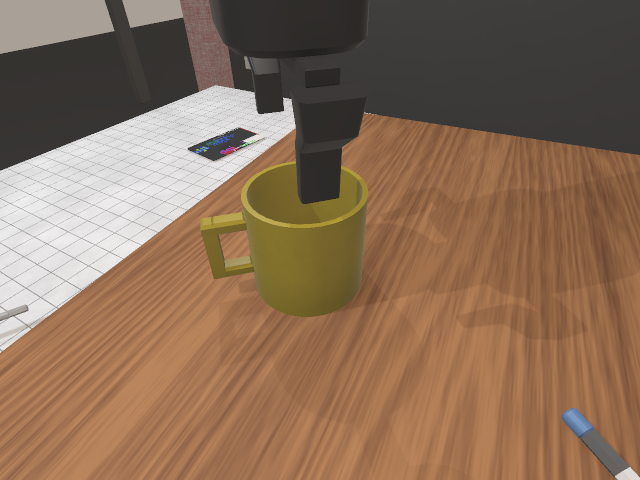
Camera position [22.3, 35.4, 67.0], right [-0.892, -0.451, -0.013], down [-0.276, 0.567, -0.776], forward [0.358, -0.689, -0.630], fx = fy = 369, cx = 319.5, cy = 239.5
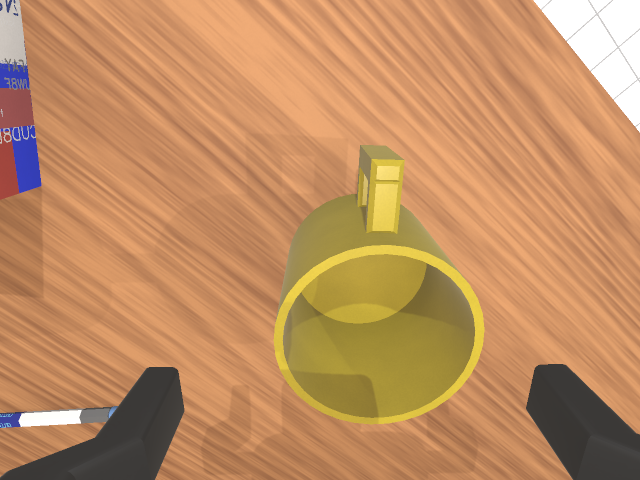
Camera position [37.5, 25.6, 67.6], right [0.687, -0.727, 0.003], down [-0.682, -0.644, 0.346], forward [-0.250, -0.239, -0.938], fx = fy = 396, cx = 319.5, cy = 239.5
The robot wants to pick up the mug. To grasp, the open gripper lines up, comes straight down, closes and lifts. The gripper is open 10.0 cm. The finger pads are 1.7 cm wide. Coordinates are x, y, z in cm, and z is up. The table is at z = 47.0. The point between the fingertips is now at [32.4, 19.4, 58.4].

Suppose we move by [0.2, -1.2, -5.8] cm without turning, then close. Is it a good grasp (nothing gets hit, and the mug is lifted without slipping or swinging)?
Yes.
